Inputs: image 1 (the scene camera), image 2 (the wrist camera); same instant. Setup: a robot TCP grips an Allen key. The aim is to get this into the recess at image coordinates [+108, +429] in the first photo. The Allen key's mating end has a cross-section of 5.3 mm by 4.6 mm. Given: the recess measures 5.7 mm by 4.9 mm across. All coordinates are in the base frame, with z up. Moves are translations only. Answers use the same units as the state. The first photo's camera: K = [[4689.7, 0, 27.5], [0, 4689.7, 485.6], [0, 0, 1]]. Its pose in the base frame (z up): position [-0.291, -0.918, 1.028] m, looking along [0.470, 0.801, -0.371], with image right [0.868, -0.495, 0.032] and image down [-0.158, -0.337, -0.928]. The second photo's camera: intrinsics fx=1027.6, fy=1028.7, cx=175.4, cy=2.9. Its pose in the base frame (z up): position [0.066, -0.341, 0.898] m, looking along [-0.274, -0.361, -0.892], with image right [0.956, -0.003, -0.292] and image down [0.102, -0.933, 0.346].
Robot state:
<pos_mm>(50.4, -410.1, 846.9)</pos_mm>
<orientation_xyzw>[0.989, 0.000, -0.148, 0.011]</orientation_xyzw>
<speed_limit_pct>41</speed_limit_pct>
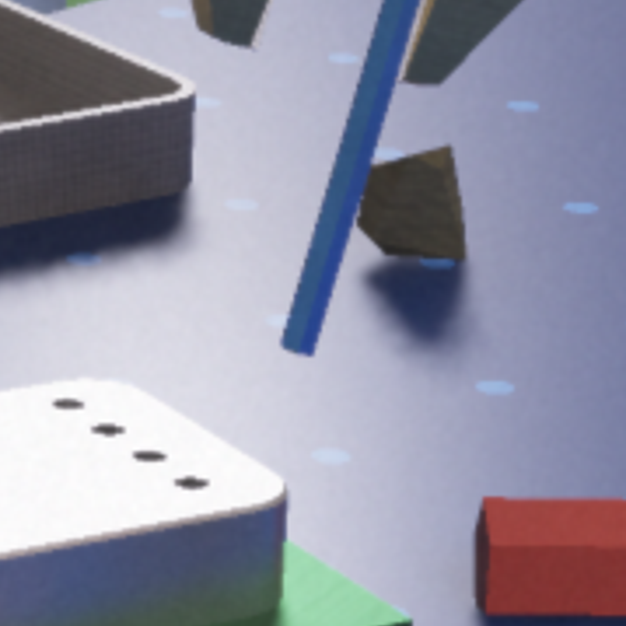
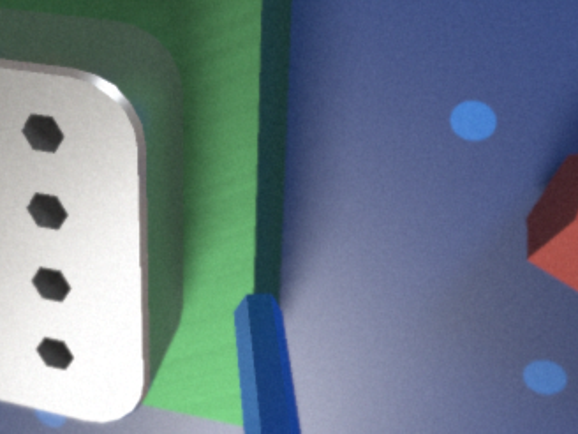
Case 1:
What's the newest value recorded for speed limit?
41%
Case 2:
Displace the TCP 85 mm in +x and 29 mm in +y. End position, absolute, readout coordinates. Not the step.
(135.4, -381.1, 846.9)
